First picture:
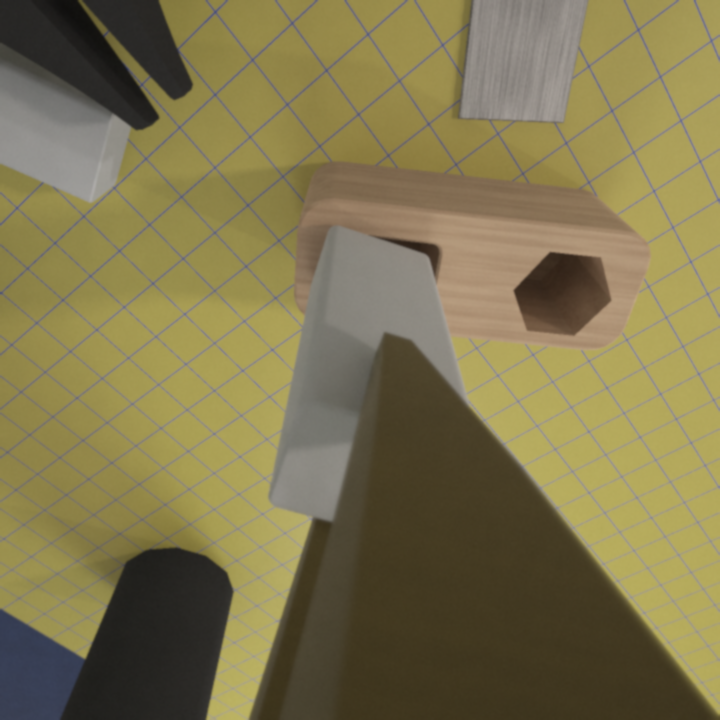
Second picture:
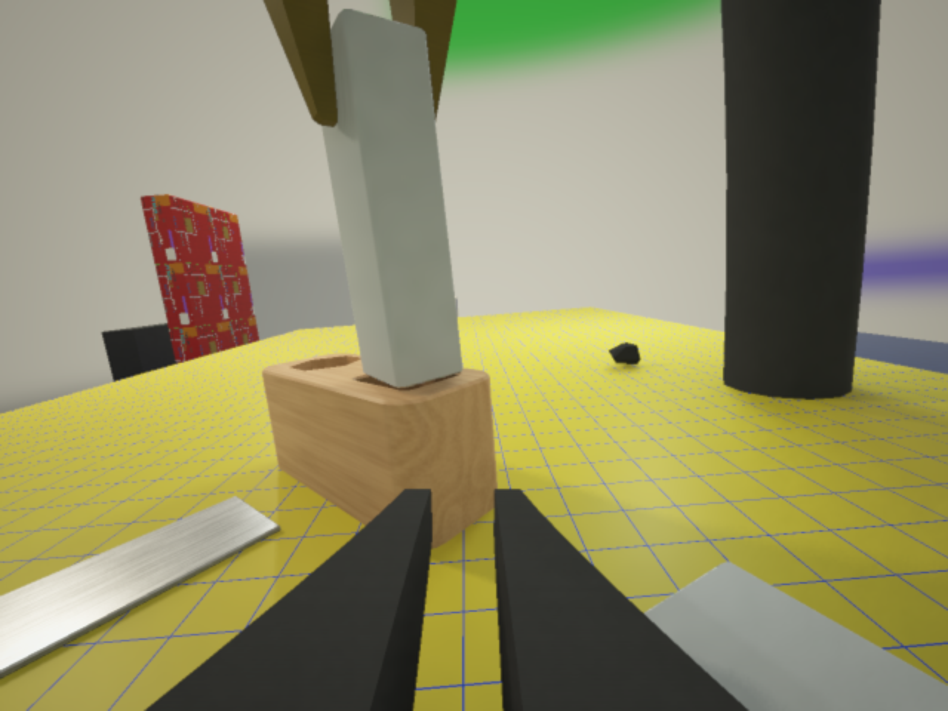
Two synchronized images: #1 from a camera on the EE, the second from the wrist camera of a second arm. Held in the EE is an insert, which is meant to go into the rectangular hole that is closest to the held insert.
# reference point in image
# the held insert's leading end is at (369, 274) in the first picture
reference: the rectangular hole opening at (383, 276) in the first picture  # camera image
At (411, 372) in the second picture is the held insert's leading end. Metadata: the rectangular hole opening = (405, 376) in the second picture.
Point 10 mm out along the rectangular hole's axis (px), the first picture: (384, 287)
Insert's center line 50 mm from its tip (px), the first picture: (370, 337)
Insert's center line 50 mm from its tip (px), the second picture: (392, 242)
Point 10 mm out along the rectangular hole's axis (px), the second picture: (403, 352)
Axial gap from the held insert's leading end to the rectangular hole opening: 2 mm
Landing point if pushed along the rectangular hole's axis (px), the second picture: (412, 378)
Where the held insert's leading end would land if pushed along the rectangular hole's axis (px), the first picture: (369, 272)

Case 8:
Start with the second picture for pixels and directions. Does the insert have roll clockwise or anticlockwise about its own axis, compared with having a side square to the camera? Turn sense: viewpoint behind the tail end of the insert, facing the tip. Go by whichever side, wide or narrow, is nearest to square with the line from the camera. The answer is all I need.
Anticlockwise

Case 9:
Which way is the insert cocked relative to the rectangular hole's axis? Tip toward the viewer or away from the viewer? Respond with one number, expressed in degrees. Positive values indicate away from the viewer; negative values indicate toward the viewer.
1

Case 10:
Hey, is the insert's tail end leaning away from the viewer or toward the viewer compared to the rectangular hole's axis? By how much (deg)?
Toward, 1°

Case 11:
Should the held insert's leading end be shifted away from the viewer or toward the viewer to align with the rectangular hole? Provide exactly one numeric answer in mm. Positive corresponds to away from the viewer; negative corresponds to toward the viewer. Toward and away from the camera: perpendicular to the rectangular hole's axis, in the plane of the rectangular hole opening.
5

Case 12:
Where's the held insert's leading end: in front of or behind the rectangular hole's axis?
In front

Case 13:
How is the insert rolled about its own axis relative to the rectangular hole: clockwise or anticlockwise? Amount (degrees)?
Clockwise, 12°
